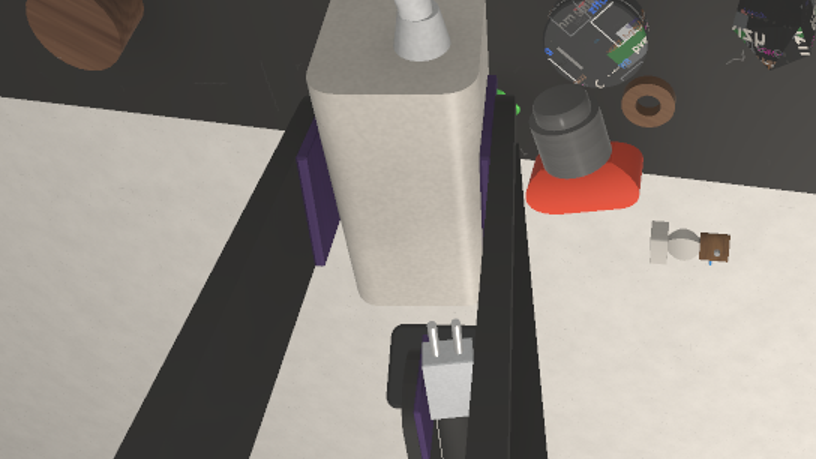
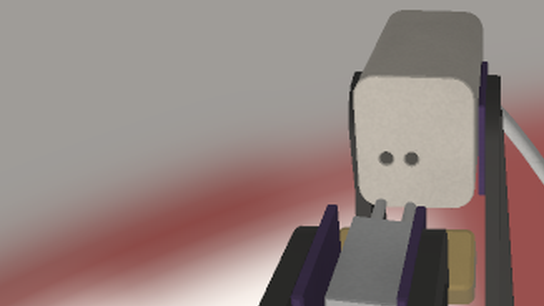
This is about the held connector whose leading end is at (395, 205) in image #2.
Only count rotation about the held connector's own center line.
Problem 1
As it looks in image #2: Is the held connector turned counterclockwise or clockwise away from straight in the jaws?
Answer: clockwise

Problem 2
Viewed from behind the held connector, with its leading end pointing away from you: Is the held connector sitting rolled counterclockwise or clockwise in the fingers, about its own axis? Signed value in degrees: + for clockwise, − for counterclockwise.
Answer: +6
